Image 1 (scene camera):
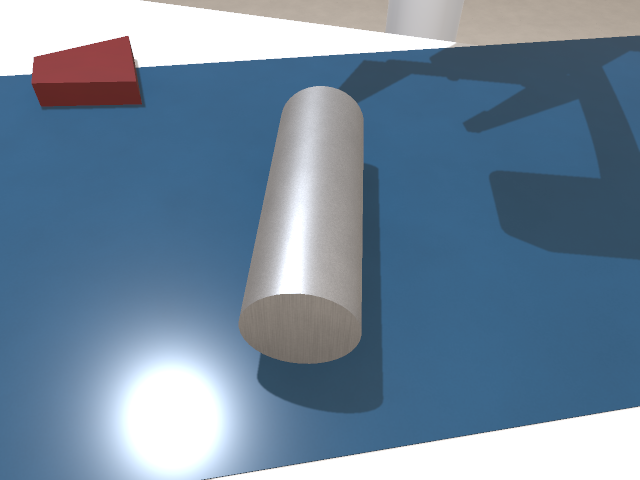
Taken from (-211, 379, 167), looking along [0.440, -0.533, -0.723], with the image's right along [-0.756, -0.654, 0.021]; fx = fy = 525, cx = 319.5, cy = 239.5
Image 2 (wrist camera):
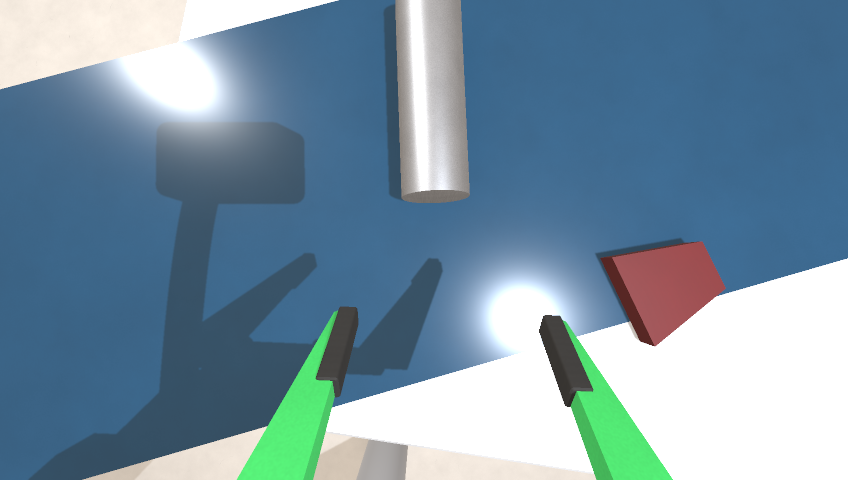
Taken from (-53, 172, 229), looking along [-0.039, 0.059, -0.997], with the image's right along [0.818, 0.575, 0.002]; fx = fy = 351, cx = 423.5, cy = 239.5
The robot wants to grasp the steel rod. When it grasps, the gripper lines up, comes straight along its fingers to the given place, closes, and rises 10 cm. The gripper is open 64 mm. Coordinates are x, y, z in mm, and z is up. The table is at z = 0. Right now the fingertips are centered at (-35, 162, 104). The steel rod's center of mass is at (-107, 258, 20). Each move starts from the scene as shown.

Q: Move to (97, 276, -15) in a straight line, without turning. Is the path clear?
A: No.

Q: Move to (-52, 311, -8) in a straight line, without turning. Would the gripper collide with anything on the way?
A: Yes.

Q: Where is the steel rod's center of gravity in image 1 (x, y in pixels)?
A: (313, 207)

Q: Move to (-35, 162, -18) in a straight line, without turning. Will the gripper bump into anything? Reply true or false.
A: true
